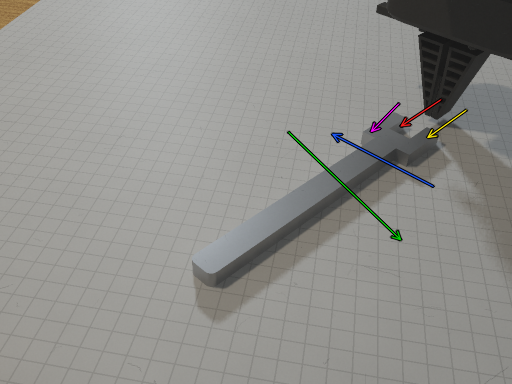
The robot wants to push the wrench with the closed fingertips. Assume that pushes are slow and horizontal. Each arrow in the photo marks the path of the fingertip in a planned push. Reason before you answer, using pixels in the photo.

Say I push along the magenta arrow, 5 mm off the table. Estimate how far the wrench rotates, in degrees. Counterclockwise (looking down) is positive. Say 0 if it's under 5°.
Center of mass: (335, 181)
Path: (398, 103) to (371, 131)
Looking along the push, its line passes 6 mm right of the center of mass.
The fingertip meets that side 67° from head-on, so it slides along it, and the force ends up near the center of mass.
Answer: 0
